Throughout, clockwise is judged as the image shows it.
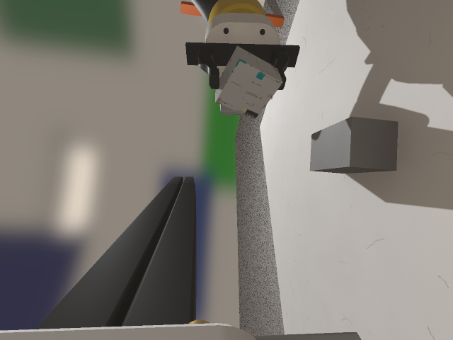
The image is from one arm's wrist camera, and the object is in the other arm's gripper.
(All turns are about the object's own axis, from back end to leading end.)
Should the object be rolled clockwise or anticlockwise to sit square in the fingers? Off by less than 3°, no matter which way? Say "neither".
Anticlockwise
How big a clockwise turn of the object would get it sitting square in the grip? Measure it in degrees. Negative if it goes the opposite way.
-26
